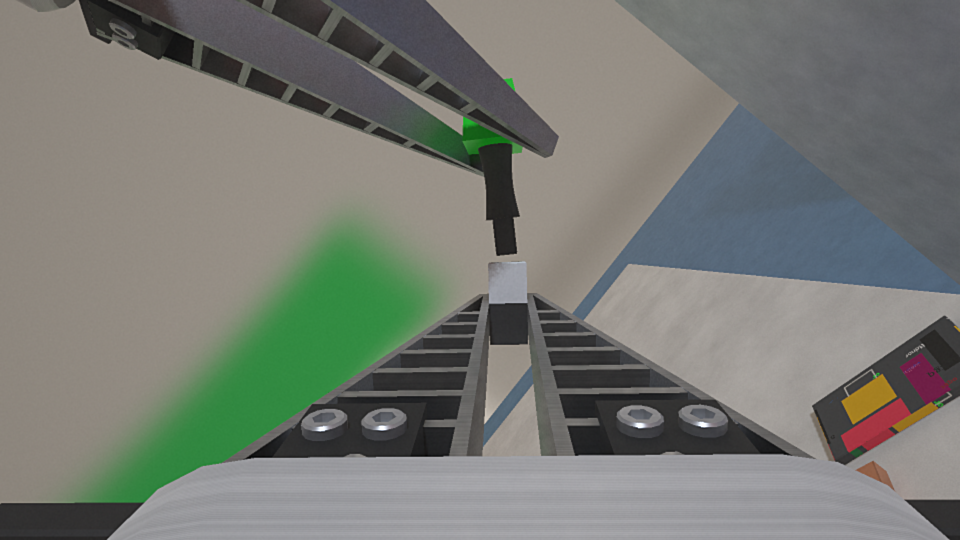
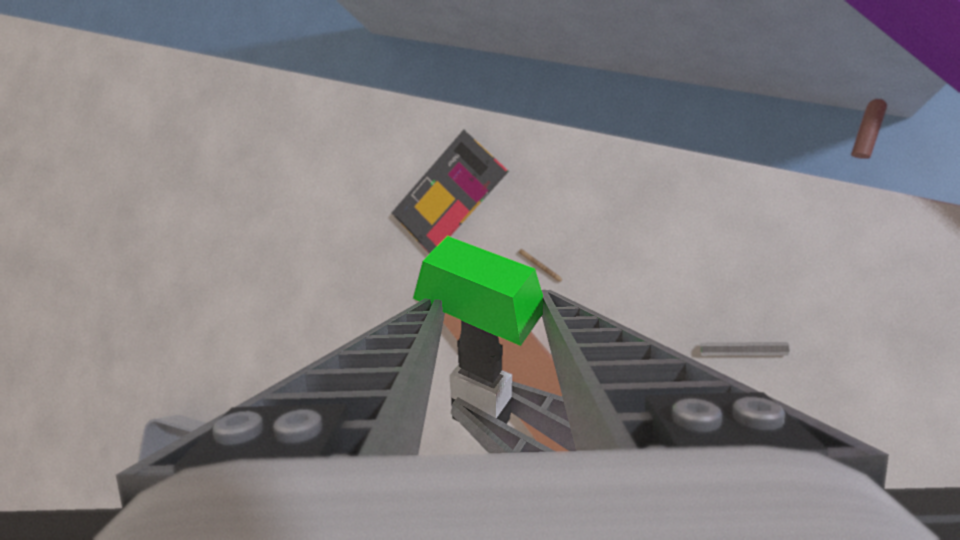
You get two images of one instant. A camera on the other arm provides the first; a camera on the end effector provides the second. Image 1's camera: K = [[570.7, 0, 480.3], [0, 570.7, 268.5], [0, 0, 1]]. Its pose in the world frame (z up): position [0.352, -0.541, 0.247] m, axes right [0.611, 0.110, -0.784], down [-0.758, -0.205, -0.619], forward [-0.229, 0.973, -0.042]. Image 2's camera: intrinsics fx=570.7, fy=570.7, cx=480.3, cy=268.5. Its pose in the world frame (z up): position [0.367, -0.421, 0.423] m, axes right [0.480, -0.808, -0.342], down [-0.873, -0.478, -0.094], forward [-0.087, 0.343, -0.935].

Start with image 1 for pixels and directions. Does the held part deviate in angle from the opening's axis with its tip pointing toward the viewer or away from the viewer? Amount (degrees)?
Away, 3°
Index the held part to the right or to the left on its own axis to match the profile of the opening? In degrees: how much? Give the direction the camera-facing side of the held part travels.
0°
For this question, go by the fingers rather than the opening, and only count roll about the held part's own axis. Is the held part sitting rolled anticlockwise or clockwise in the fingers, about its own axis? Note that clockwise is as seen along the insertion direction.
Clockwise
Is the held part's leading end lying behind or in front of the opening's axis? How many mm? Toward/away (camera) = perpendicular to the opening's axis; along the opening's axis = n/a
0 mm
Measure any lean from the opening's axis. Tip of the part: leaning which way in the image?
Right
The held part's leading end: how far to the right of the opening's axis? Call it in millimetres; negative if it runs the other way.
0
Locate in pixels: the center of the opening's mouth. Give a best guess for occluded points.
x=507, y=261
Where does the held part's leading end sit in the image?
x=506, y=254
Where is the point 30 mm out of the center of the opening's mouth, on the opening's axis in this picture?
x=504, y=163
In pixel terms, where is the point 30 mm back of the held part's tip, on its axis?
x=496, y=155
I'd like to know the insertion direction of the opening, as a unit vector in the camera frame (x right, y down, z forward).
[0.02, 1.00, 0.02]
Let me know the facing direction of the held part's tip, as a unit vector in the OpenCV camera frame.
[0.11, 0.99, 0.06]
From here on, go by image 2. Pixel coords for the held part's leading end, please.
x=480, y=369
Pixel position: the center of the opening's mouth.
x=480, y=374
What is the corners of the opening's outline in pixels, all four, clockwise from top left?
x=467, y=359, x=504, y=375, x=494, y=388, x=457, y=372
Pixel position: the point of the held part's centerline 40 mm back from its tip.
x=478, y=285
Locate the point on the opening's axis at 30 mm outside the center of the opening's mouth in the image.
x=479, y=308
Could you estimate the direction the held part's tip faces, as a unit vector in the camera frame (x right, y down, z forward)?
[0.01, 0.74, 0.67]
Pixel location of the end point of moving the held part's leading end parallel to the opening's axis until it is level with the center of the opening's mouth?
x=480, y=374
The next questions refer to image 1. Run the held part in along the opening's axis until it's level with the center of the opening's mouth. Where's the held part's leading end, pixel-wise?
x=507, y=261
